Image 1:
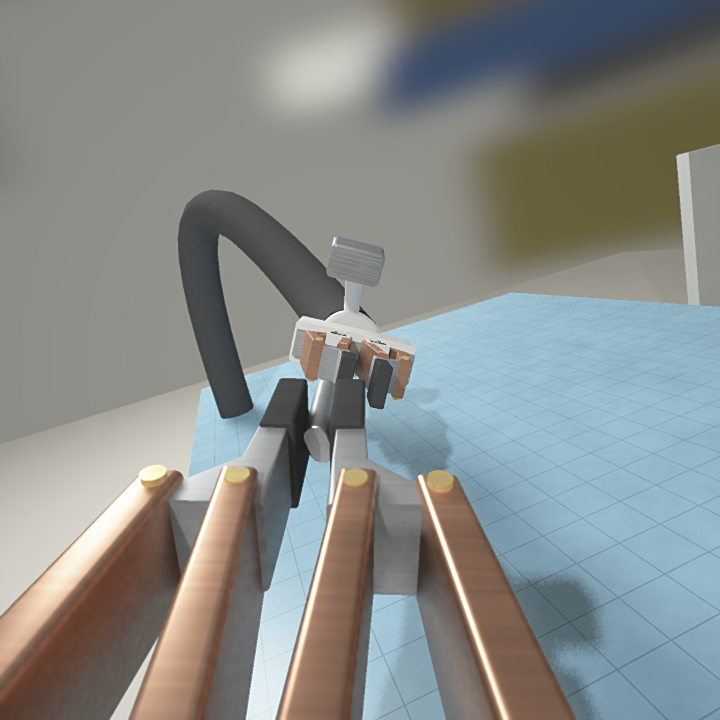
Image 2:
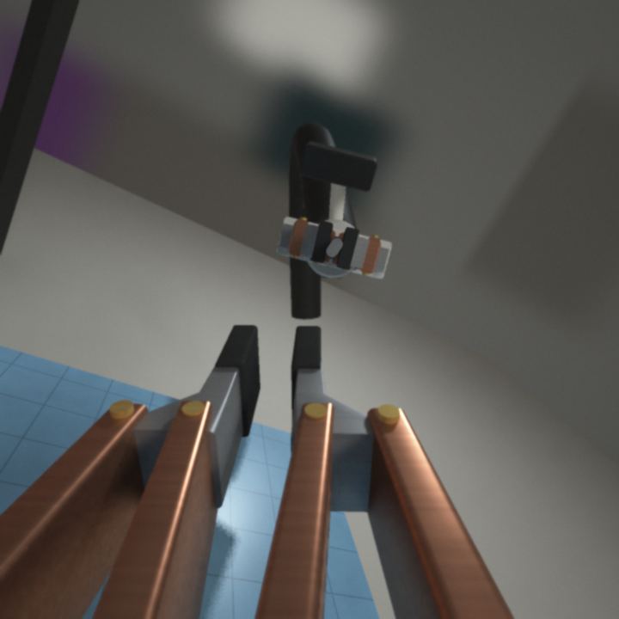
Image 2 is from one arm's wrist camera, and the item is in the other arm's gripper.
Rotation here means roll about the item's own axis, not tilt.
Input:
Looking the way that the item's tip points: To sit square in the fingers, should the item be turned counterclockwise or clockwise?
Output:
Clockwise
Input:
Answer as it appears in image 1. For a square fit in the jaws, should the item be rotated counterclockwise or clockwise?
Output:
Clockwise
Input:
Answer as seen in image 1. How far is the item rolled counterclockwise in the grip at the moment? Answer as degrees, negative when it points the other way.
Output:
20
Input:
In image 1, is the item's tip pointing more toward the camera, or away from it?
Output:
Away
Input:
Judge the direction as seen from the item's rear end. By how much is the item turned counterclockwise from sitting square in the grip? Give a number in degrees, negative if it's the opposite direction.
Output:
20
